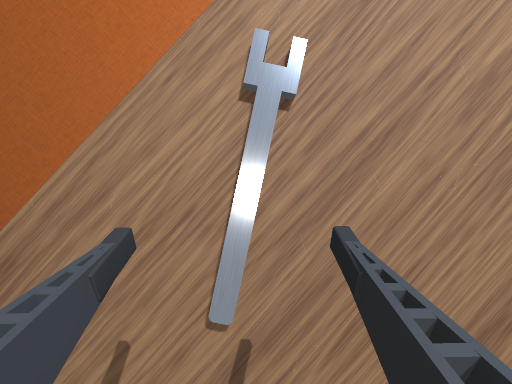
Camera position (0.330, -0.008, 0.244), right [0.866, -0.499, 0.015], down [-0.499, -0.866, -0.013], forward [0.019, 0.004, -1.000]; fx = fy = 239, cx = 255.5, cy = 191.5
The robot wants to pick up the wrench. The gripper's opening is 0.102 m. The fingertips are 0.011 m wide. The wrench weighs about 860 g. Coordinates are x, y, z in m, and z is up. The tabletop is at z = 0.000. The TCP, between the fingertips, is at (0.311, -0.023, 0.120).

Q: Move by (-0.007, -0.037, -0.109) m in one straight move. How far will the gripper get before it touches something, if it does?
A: All the way
